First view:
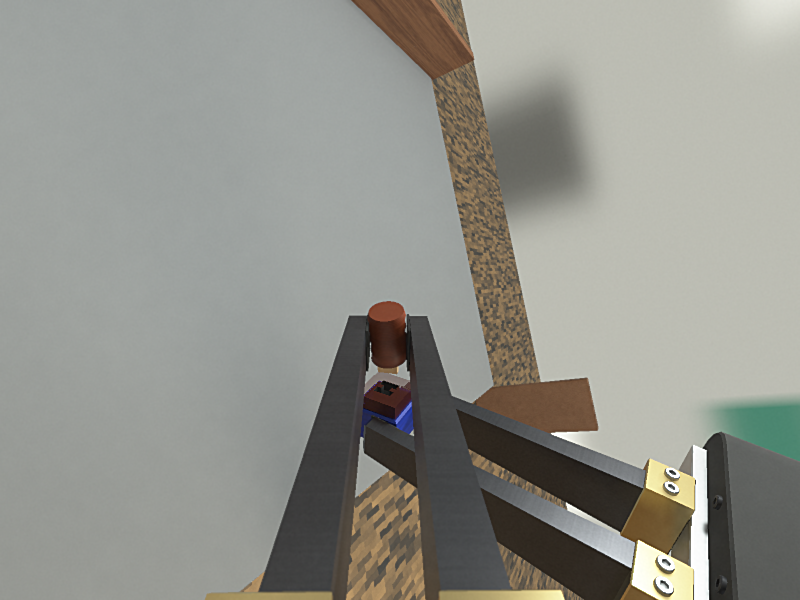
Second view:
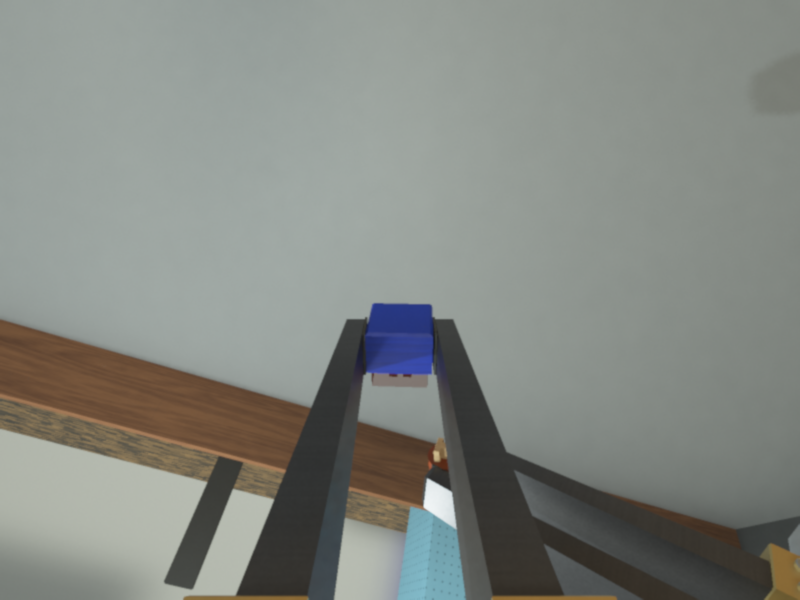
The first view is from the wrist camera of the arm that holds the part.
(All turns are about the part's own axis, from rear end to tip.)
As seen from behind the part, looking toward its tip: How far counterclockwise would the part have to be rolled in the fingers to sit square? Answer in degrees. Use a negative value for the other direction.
14
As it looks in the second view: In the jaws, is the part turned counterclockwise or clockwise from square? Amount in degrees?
14 degrees counterclockwise
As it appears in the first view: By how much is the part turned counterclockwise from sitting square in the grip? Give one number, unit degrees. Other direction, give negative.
-14
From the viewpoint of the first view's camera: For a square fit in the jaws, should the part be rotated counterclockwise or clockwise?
Counterclockwise
